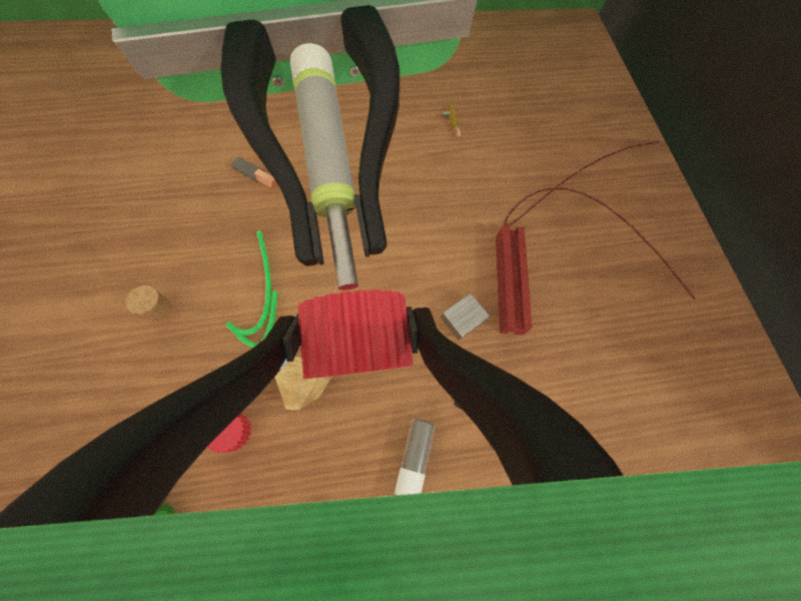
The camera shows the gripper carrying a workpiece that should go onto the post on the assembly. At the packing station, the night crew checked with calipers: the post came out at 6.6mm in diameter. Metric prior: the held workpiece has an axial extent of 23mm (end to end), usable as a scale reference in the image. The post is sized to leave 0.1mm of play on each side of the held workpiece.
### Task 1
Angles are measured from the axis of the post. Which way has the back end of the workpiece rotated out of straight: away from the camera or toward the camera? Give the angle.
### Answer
Away from the camera, 4°
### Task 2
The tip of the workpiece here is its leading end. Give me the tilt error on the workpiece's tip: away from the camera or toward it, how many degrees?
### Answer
Toward the camera, 4°
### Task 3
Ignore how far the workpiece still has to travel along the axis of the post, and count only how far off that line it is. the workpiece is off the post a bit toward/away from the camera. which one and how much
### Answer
away, 4.4 mm
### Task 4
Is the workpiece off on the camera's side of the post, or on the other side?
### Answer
the other side
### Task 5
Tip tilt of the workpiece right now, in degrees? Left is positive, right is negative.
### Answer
-4°
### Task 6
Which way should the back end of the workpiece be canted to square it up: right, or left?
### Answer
It should be canted right.
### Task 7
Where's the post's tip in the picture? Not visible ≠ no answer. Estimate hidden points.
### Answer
(348, 287)
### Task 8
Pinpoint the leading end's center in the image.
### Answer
(352, 301)
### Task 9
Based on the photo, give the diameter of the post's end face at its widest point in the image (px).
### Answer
21 px
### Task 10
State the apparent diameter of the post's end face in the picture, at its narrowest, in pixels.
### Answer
6 px
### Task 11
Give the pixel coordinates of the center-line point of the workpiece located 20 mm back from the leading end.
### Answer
(358, 363)
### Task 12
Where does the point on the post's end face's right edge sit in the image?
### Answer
(358, 285)
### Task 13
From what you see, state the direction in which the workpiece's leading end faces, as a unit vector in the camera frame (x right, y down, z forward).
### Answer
[-0.12, -0.98, 0.17]
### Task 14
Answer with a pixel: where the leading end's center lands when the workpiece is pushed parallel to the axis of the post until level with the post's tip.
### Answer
(350, 290)
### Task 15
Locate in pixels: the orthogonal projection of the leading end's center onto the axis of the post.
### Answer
(350, 298)
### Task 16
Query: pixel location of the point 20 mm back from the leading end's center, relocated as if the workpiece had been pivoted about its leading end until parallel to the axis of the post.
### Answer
(362, 363)
